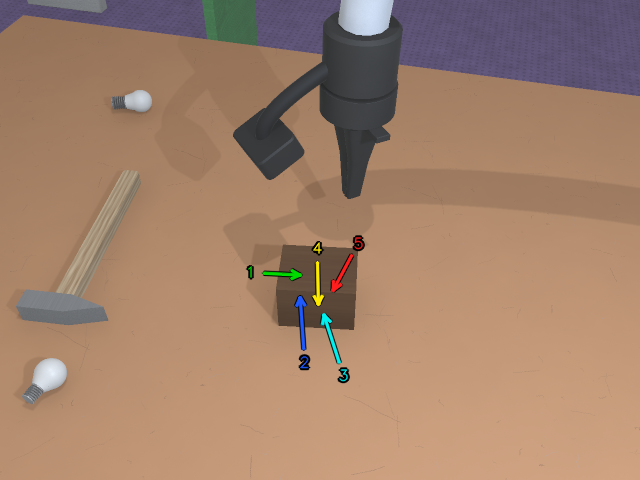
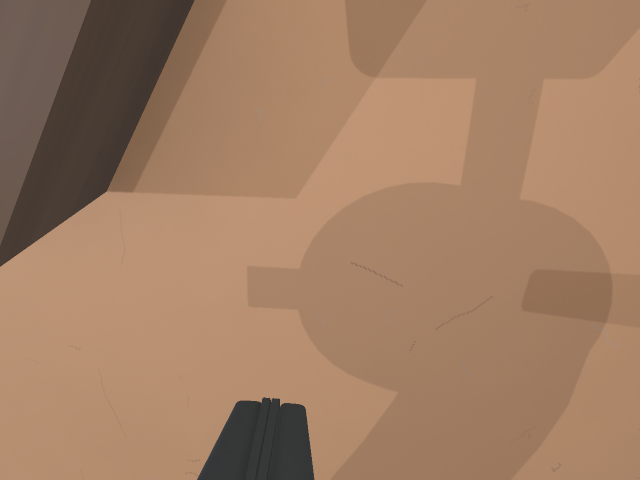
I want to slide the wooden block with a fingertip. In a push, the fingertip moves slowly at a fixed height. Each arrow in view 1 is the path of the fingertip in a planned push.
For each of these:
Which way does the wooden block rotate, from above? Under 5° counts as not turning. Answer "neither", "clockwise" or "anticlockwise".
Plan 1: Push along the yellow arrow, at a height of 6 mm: neither
